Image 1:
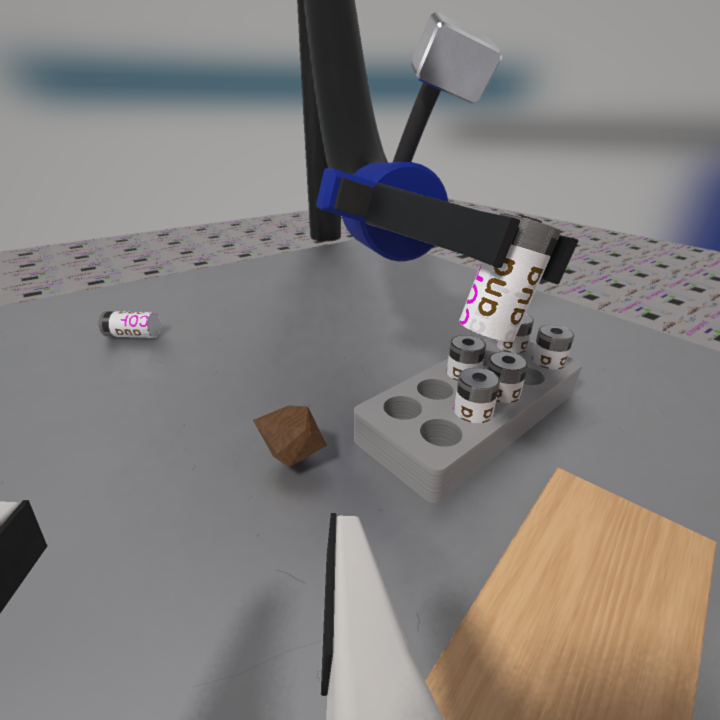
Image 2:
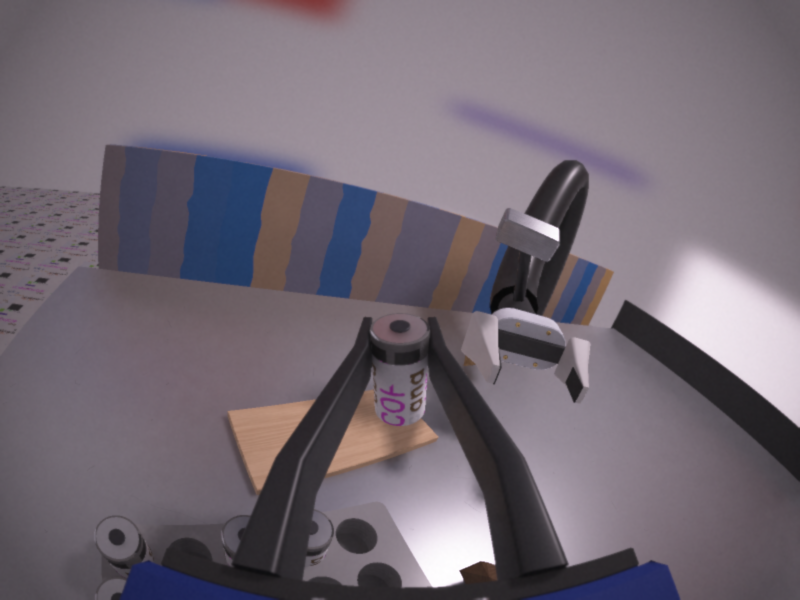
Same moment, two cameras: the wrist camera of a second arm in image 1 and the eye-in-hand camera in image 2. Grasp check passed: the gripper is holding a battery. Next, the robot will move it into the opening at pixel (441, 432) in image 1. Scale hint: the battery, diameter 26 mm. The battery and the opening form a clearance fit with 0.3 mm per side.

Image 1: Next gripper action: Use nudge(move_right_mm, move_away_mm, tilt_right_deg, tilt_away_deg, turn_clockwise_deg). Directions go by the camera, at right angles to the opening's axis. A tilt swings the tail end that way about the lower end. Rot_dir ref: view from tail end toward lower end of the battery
nudge(-15.1, 27.4, -12, -14, 0)
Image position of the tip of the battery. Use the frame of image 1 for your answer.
(485,331)
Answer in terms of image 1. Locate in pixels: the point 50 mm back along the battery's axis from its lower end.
(530,221)
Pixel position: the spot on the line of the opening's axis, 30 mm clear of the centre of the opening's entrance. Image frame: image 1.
(446,393)
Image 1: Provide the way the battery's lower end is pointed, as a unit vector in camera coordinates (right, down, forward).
[-0.28, 0.90, 0.34]
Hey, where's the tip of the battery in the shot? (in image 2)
(399,407)
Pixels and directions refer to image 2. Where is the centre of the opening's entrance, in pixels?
(356,535)
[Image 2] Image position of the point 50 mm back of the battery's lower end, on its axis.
(399,327)
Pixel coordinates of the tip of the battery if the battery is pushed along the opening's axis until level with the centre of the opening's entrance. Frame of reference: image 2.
(360,497)
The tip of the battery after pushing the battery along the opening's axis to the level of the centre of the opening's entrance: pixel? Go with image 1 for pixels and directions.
(461,467)
